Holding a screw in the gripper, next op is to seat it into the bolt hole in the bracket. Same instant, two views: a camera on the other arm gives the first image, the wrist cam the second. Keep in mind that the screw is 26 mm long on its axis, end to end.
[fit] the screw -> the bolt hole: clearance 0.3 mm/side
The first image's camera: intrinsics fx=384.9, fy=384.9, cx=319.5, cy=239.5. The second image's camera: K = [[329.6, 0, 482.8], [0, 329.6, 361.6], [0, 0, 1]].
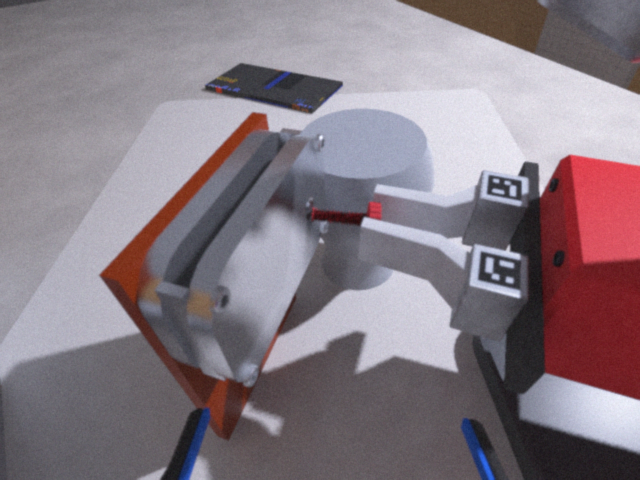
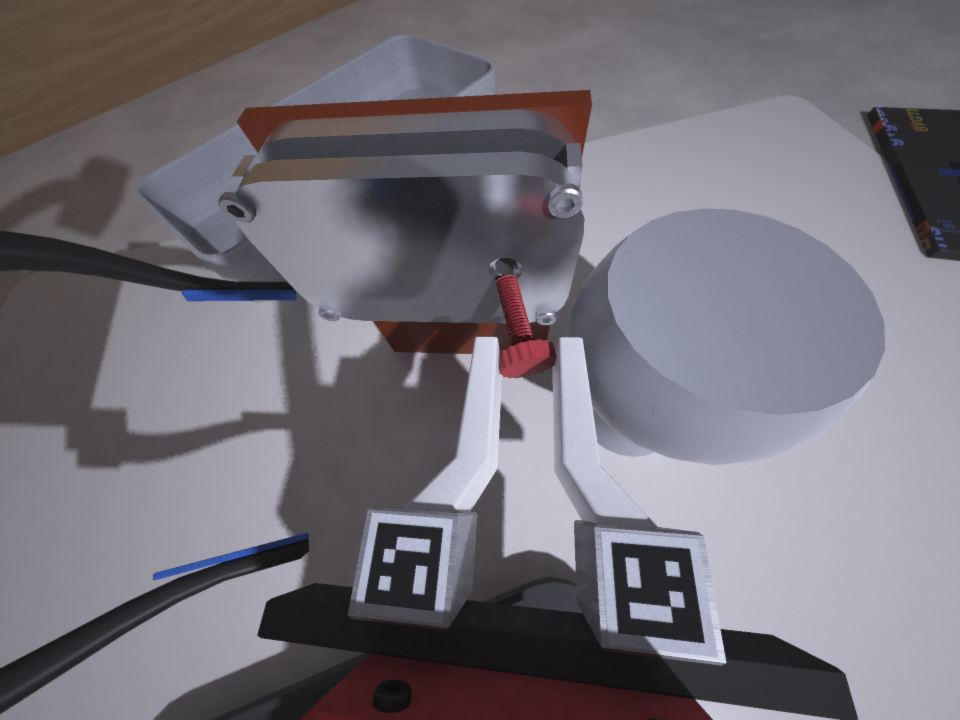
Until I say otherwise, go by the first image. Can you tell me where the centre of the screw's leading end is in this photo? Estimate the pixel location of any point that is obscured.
[312, 214]
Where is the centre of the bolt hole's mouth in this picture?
[309, 208]
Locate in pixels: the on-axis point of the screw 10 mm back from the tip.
[337, 217]
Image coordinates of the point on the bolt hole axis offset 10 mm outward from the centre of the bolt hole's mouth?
[334, 213]
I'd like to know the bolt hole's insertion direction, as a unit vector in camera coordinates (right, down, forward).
[-0.94, -0.21, 0.27]
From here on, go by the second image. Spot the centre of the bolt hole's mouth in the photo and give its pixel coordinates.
[505, 270]
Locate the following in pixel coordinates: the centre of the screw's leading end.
[506, 280]
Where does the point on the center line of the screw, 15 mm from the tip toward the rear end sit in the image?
[519, 329]
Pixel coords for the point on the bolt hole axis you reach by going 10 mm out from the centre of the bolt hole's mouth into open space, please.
[503, 301]
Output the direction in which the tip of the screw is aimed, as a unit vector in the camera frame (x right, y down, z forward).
[-0.20, -0.92, 0.34]
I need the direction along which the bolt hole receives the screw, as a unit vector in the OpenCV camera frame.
[0.07, -0.90, 0.43]
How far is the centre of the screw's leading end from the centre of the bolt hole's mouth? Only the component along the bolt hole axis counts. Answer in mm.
1 mm
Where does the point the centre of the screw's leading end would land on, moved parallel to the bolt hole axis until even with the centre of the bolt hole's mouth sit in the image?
[506, 278]
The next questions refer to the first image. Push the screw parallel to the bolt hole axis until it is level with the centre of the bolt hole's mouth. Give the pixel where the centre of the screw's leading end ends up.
[310, 214]
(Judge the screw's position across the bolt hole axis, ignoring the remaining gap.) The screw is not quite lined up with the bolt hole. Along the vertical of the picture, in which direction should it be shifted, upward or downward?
Upward
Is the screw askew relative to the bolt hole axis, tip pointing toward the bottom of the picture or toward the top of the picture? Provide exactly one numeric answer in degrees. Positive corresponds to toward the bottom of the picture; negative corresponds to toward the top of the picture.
6
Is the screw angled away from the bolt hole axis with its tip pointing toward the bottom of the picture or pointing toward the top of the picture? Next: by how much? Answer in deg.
down, 6 degrees
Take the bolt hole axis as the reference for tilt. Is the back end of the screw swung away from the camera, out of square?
Yes
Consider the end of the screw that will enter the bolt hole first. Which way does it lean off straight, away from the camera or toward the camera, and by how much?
Toward the camera, 15°
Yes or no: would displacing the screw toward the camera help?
Yes
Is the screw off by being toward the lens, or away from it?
Away from the lens, 2 mm.
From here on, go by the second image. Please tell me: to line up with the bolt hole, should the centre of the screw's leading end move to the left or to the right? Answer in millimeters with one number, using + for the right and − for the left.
0
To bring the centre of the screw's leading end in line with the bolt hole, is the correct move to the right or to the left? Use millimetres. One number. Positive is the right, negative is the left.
0
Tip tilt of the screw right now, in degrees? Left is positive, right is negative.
+15°
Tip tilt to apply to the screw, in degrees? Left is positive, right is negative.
-15°
